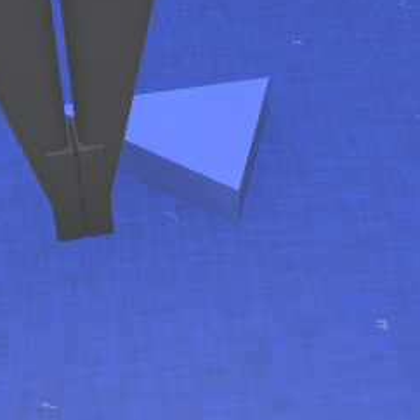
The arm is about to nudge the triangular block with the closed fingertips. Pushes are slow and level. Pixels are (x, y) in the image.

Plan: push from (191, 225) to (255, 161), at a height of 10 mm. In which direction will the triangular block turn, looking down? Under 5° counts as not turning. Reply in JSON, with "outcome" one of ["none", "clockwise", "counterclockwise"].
{"outcome": "counterclockwise"}
